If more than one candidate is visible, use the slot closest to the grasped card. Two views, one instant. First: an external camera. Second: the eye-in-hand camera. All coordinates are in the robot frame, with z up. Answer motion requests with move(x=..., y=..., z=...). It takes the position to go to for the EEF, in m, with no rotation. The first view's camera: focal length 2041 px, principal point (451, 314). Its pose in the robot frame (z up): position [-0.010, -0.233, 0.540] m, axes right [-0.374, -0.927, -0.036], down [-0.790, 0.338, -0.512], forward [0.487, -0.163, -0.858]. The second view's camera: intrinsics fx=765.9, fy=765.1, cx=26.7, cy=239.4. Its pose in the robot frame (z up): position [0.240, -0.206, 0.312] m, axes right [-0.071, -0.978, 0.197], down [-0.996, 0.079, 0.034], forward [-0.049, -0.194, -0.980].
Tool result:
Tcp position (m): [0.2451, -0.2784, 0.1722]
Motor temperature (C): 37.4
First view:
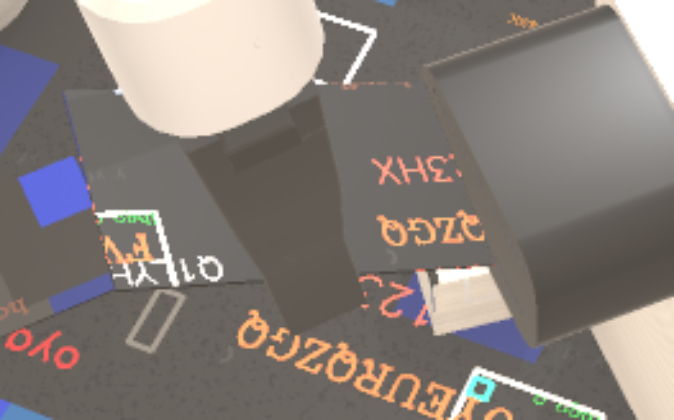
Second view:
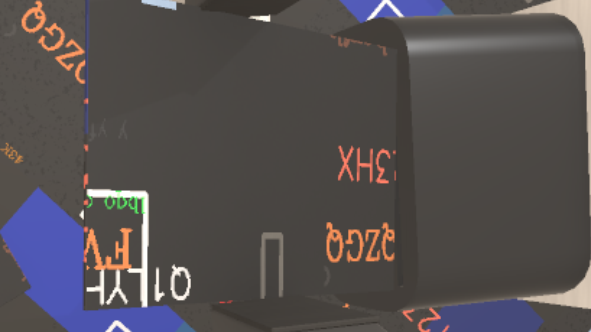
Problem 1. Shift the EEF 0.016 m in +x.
move(x=0.2611, y=-0.2784, z=0.1722)
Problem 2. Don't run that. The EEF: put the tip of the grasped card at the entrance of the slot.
move(x=0.2453, y=-0.2831, z=0.1665)
